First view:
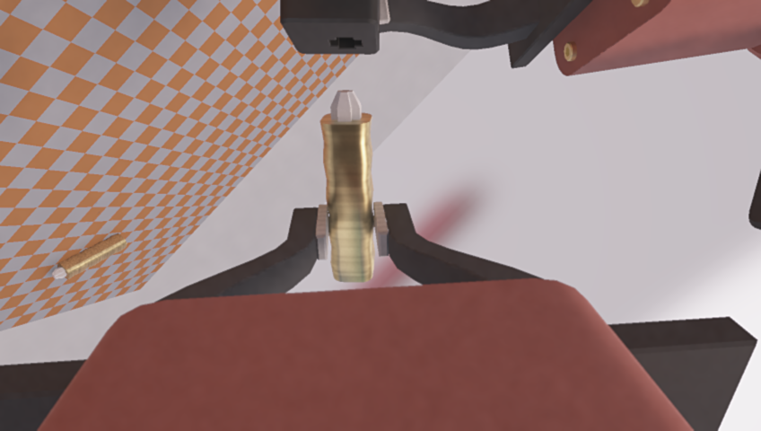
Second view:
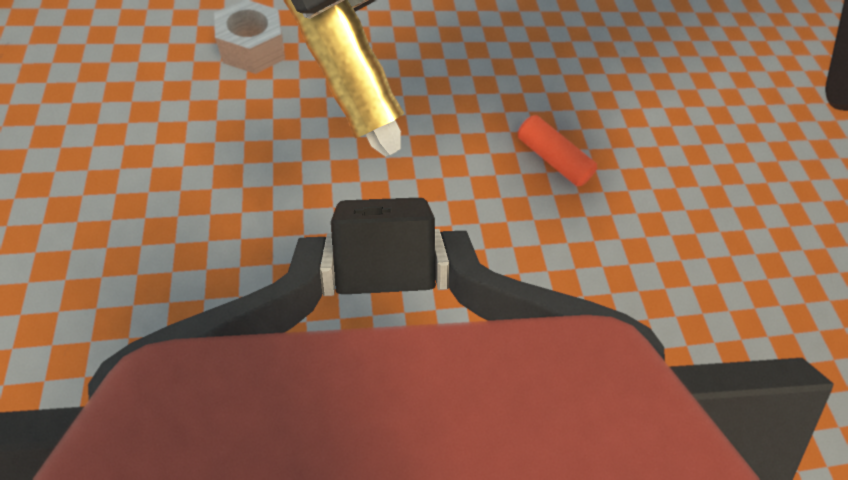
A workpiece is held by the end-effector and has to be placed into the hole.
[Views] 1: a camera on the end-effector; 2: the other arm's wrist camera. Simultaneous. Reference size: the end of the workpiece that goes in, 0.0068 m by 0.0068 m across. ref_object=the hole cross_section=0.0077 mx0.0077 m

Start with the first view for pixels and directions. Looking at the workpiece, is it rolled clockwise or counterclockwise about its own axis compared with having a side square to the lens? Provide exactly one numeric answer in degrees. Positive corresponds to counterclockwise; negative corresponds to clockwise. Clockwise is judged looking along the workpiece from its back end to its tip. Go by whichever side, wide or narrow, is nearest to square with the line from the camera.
+8
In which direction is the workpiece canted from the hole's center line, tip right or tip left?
Left
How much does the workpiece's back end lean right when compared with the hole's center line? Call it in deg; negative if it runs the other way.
+3
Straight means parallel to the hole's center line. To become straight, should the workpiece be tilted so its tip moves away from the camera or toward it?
It should be tilted so its tip moves away from the camera.
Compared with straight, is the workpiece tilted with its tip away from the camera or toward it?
It's tilted with its tip toward the camera.
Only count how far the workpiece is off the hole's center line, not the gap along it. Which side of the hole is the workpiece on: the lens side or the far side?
the lens side
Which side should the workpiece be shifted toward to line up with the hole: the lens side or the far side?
the far side
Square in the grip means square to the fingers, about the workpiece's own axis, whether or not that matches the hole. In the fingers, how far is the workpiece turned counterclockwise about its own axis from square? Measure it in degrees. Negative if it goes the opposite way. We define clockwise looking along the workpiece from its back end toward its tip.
+8
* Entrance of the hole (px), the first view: (345, 43)
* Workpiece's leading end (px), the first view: (345, 91)
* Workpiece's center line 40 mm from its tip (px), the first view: (352, 243)
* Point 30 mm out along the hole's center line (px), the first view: (344, 169)
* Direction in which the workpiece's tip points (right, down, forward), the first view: [-0.01, -0.90, -0.44]
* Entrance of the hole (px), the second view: (372, 210)
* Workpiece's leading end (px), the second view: (392, 152)
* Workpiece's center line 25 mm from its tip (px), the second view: (335, 37)
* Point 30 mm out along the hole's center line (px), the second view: (365, 65)
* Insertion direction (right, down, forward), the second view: [0.02, 0.96, 0.28]
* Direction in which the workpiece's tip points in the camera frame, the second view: [0.43, 0.85, 0.31]
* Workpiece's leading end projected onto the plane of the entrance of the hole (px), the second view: (394, 210)
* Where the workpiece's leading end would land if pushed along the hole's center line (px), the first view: (345, 36)
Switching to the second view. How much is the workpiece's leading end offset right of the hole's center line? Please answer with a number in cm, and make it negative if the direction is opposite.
+0.48
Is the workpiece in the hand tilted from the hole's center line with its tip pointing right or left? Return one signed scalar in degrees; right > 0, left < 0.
+25
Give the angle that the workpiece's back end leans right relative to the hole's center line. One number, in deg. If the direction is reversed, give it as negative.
-25
